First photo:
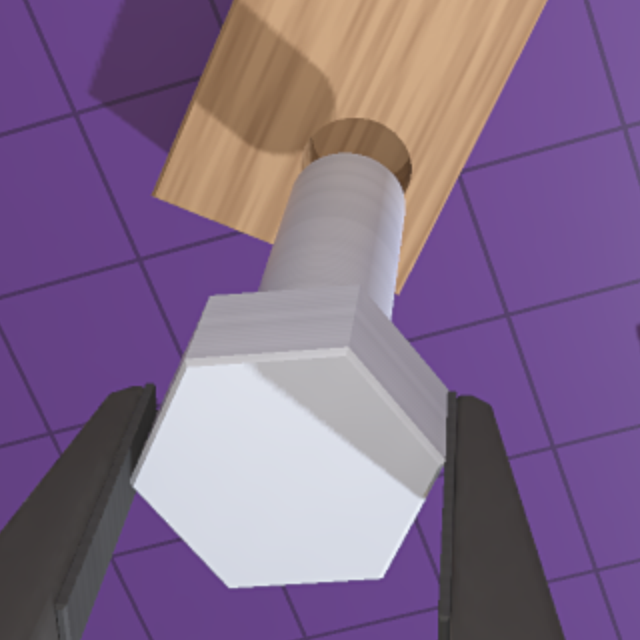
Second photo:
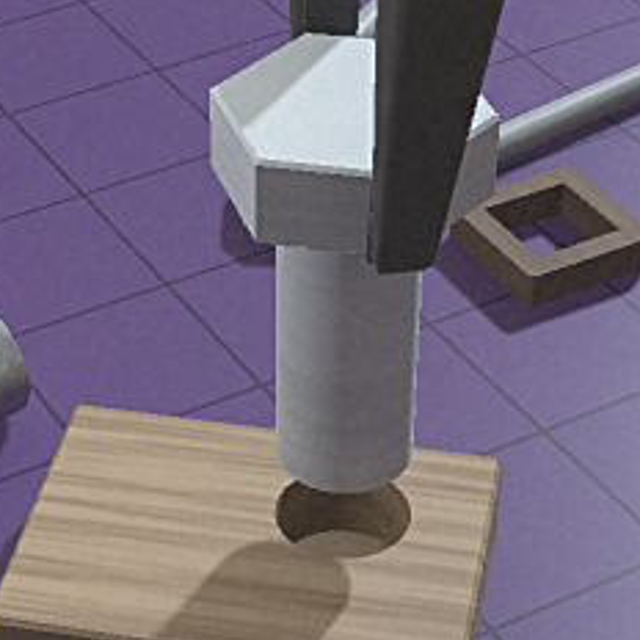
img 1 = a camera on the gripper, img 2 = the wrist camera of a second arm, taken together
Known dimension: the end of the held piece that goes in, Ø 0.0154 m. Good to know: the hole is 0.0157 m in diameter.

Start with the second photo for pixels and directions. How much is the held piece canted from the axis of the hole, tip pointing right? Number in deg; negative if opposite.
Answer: -0.1
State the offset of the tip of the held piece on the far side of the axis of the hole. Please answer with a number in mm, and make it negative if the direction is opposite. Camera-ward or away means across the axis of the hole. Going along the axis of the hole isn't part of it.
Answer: 0
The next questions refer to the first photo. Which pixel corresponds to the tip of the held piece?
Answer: (347, 205)
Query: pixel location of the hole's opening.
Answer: (356, 168)
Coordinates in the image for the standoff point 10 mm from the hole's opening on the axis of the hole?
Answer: (347, 206)
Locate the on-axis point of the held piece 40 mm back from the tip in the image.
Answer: (295, 430)
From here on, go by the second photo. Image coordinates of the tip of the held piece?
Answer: (344, 447)
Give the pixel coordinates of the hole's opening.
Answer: (342, 512)
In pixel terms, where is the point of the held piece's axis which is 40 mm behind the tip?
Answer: (352, 147)
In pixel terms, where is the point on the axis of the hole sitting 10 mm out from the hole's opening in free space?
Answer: (344, 446)
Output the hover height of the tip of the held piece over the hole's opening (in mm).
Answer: 10 mm
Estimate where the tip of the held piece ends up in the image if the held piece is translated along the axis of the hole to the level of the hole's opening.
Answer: (342, 513)
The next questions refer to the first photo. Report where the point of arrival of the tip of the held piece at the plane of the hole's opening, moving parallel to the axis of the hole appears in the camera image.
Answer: (355, 167)
